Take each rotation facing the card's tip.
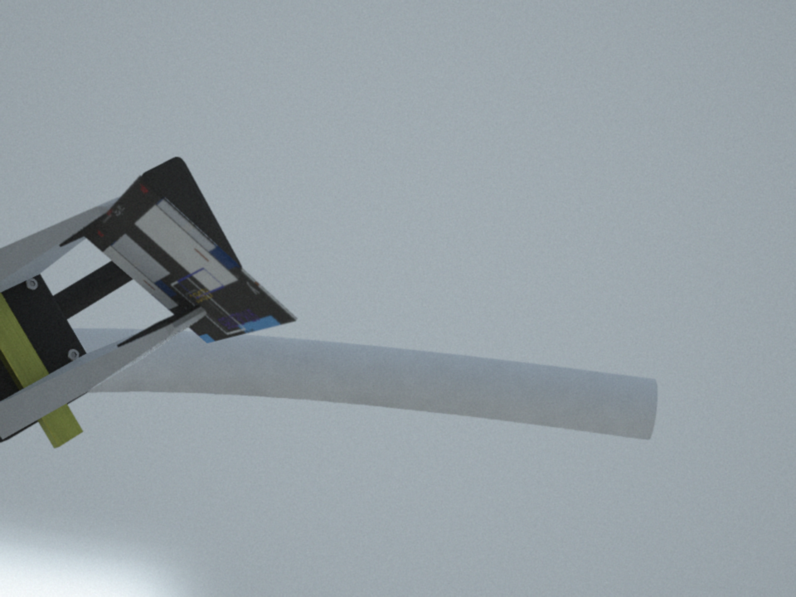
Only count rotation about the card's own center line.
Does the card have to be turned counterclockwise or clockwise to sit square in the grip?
Clockwise

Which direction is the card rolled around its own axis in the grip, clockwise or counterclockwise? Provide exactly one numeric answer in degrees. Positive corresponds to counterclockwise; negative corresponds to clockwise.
20
